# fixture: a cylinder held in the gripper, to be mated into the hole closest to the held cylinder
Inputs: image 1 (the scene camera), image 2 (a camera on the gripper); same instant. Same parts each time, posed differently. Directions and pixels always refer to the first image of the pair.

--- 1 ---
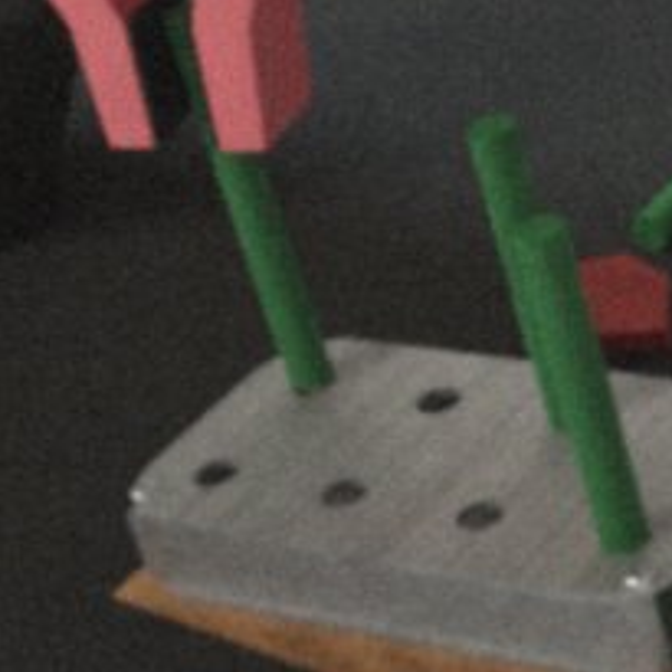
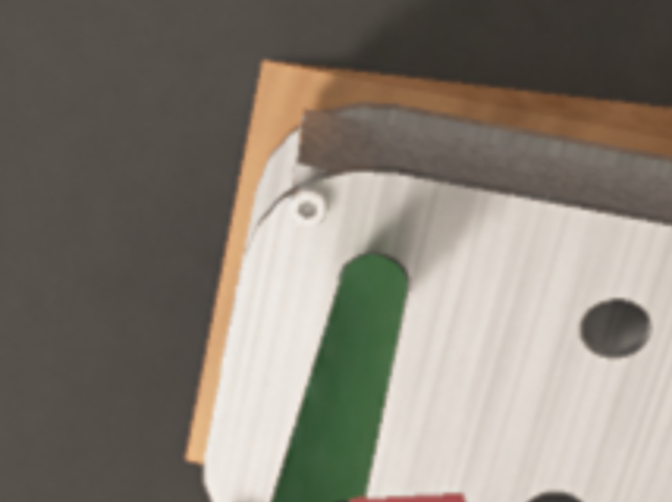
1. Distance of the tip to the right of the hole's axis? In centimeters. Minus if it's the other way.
0.00

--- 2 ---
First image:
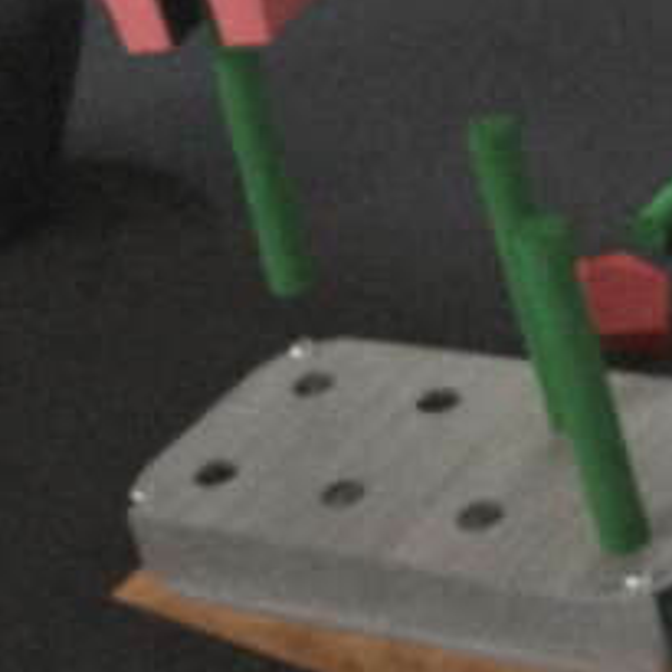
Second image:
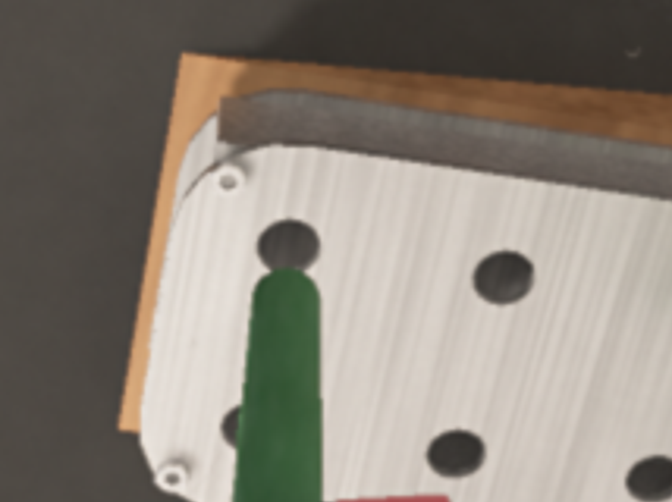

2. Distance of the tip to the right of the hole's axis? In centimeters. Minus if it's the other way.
0.18

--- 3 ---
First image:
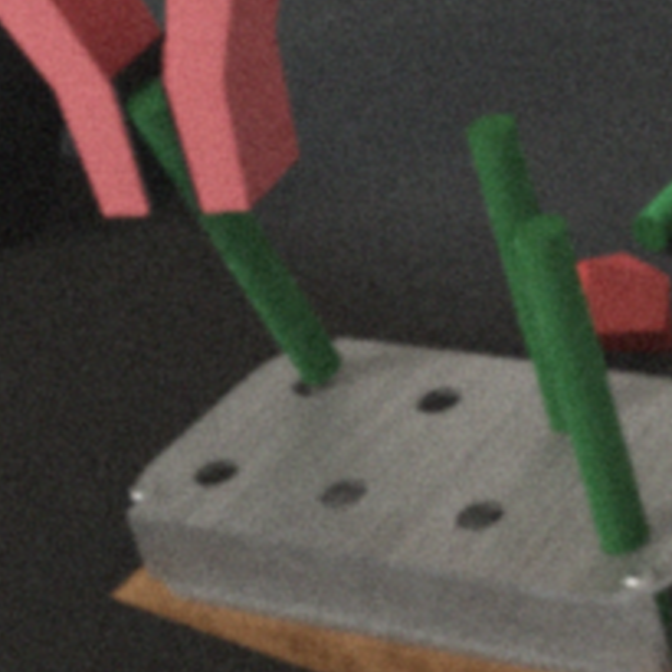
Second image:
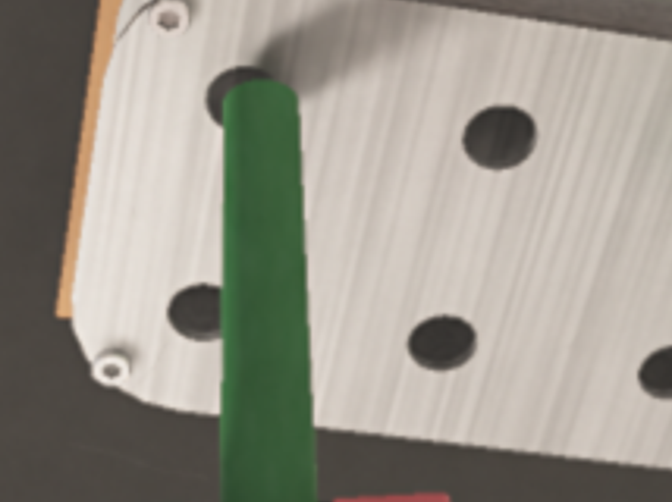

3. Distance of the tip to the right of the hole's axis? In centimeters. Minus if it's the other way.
0.20
